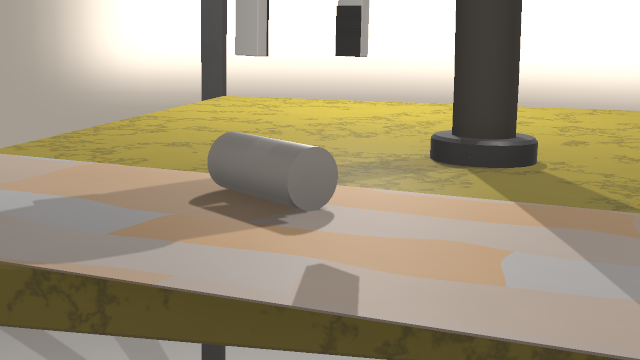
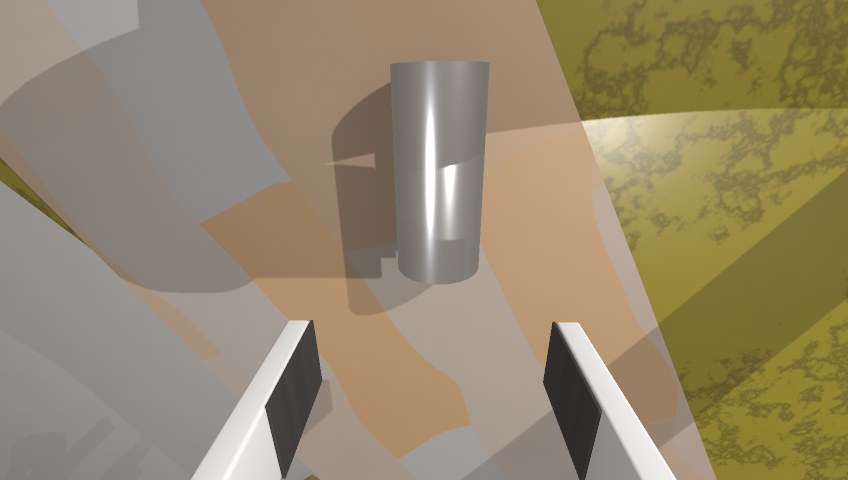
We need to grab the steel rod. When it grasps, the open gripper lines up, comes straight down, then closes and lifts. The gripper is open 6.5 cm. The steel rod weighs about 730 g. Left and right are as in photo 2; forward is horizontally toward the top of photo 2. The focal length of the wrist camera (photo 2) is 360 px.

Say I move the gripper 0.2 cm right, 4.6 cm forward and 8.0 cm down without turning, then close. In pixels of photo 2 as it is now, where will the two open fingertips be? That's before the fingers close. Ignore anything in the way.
(363, 146) and (512, 145)

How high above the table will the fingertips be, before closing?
0.9 cm

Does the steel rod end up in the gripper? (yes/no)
yes
